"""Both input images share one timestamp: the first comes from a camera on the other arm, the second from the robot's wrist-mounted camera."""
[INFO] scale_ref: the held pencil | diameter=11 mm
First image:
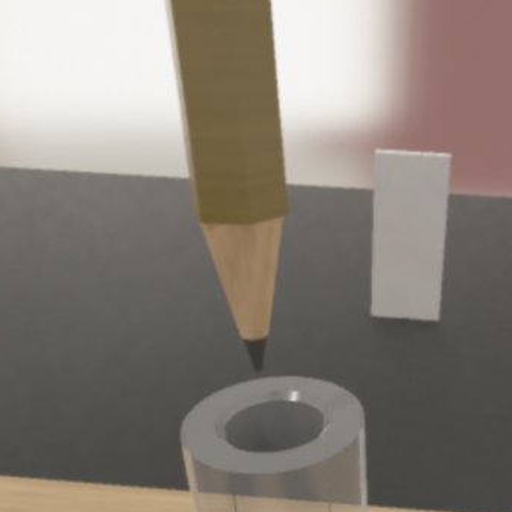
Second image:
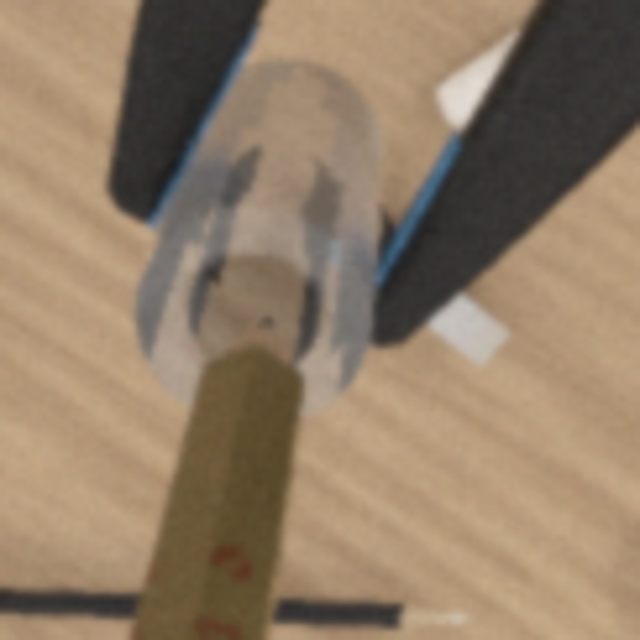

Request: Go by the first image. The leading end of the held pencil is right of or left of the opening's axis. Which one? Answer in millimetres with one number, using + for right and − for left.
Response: -1.4
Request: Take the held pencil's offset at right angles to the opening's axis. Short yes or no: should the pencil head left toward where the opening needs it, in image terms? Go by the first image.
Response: No
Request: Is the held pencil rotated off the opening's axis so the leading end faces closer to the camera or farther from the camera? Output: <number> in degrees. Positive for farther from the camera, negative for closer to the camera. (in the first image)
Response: 0
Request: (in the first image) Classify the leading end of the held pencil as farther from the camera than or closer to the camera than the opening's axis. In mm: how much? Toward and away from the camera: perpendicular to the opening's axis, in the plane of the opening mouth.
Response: Closer, 4.1 mm
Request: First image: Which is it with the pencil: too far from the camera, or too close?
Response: Too close to the camera, 4.1 mm.
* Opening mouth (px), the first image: (274, 419)
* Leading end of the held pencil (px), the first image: (258, 369)
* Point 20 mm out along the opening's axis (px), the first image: (260, 283)
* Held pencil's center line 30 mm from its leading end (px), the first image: (230, 117)
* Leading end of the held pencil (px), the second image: (268, 321)
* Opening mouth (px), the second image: (253, 320)
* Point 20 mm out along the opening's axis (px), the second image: (237, 391)
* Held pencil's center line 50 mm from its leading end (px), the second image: (223, 538)
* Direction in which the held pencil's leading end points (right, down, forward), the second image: [0.02, -0.46, 0.89]
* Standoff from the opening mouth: 10.1 mm
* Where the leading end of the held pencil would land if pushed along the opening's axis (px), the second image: (274, 288)
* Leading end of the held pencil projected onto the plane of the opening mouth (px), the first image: (266, 436)
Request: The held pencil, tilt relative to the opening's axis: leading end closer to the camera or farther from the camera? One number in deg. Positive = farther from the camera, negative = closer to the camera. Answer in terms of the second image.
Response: 0
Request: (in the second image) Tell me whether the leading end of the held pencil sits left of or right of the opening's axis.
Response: Right
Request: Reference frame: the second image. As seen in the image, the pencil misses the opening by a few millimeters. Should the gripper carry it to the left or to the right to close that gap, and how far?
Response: To the left, 1.5 mm
